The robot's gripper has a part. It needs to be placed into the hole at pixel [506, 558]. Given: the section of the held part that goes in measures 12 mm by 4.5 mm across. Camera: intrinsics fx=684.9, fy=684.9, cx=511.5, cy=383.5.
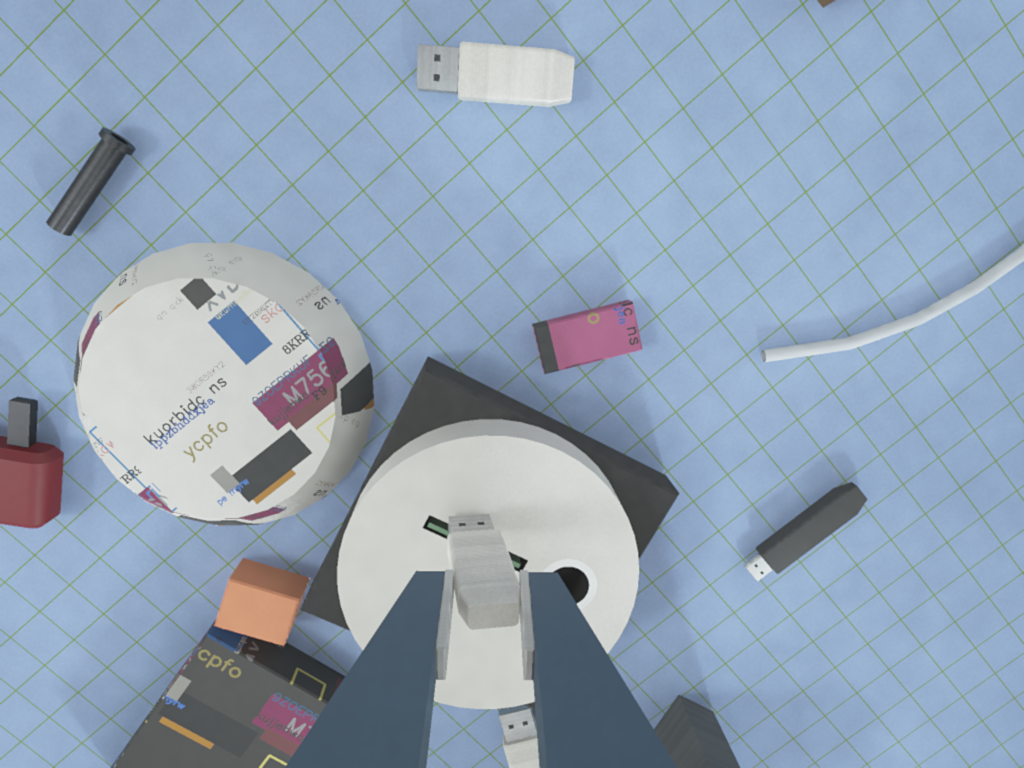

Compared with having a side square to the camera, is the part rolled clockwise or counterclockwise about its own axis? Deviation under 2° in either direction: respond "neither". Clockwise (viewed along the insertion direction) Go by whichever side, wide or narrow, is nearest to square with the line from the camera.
clockwise
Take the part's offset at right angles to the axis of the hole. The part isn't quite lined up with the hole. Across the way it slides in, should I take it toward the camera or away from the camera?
away
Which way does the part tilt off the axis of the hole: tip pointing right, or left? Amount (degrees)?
8° left
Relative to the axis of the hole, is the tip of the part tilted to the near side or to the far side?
near side
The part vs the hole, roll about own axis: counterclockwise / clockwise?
counterclockwise
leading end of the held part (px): (468, 521)
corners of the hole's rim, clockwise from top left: (492, 543), (528, 560), (521, 573), (484, 556)
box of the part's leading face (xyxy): [448, 513, 489, 529]
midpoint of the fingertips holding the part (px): (486, 583)
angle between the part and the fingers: 9°
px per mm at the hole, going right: 3.4
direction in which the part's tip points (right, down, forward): [-0.19, -0.29, 0.94]
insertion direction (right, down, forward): [-0.05, -0.23, 0.97]
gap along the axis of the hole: 1.0 mm
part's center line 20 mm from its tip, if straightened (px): (468, 554)
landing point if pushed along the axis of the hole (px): (468, 519)
